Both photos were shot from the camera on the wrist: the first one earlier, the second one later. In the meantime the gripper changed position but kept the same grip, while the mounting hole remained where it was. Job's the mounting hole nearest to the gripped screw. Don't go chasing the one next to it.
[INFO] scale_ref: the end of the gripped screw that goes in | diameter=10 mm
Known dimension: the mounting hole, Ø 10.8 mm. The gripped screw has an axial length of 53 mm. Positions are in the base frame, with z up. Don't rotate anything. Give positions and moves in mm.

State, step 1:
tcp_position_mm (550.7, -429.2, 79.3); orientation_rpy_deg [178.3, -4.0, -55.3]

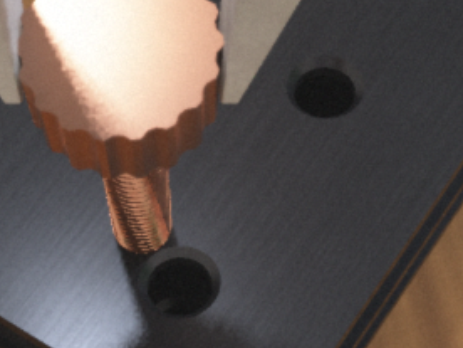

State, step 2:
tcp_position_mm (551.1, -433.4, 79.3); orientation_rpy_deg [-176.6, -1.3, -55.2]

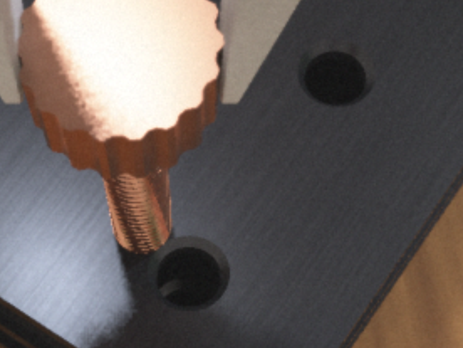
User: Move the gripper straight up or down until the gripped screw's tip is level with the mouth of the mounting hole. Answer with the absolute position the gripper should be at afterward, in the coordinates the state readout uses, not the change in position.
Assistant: (551.1, -433.4, 78.8)

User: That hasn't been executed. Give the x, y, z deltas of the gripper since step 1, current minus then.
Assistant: (0.4, -4.2, 0.0)

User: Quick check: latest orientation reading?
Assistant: [-176.6, -1.3, -55.2]

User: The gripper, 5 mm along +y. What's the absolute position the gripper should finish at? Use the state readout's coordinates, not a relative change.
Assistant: (551.1, -428.4, 79.3)
